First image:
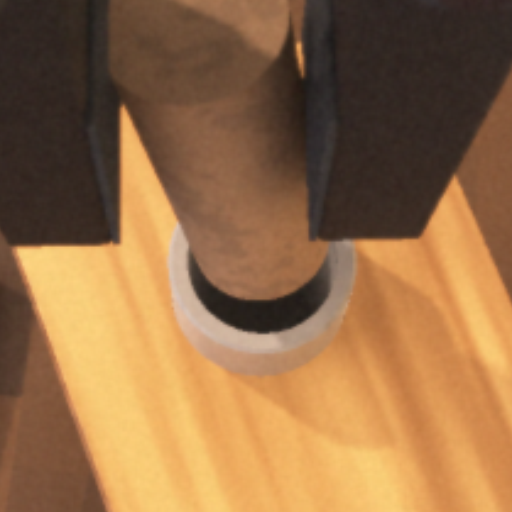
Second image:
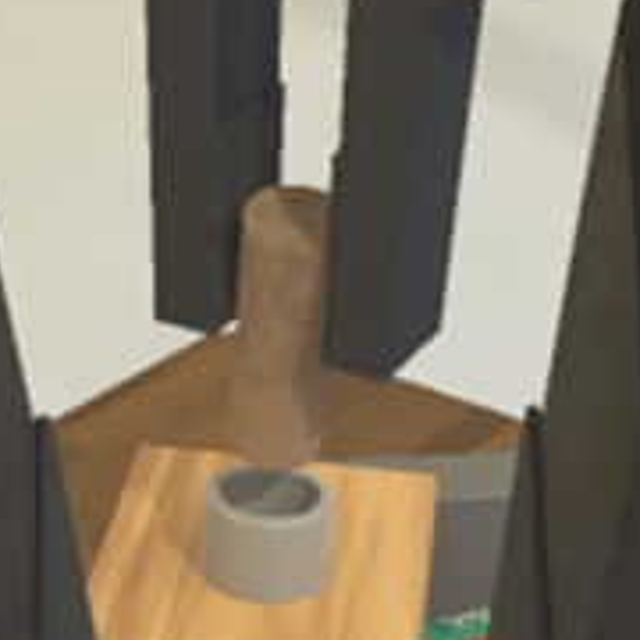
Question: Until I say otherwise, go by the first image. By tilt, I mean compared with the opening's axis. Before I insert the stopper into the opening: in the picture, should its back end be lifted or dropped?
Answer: Dropped
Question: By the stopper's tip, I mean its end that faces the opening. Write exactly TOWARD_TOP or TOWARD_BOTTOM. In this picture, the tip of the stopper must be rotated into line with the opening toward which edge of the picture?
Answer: TOWARD_TOP
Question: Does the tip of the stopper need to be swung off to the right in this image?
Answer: No.
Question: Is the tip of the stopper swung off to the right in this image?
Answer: Yes.
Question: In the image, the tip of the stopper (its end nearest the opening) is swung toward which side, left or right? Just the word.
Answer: right
